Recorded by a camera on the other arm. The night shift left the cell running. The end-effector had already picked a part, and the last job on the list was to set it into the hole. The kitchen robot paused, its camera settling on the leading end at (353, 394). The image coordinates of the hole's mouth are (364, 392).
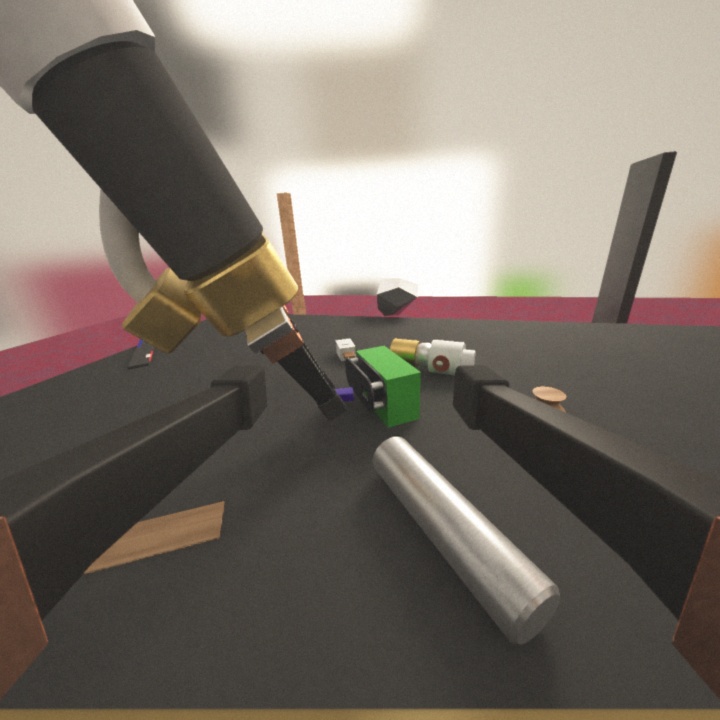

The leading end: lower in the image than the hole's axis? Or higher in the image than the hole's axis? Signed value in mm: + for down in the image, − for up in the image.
-1.1
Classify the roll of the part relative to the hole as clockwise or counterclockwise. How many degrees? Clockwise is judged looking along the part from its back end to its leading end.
Can't tell exactly from this view: probably between 12° clockwise and 21° counterclockwise. A closer look or another angle would help.
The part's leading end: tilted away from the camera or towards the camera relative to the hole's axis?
Towards
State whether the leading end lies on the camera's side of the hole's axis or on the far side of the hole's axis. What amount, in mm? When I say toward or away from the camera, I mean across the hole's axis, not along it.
Hard to tell from this view: probably between 9.0 mm to the camera's side and 2.0 mm to the far side. A closer look or another angle would help.
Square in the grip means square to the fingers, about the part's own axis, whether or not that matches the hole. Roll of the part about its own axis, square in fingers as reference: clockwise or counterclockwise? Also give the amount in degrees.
Hard to tell from this view: probably between 16° clockwise and 17° counterclockwise. I'd look again from closer, or from another side.
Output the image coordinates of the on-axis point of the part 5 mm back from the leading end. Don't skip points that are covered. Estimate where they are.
(346, 394)
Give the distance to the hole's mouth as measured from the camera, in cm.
23.9 cm
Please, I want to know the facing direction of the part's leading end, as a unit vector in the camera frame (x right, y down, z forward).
[0.99, -0.09, 0.07]
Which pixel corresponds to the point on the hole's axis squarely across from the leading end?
(351, 395)
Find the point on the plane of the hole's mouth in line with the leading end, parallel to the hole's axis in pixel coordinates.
(366, 390)
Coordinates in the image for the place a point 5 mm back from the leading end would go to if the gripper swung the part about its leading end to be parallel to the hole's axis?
(346, 395)
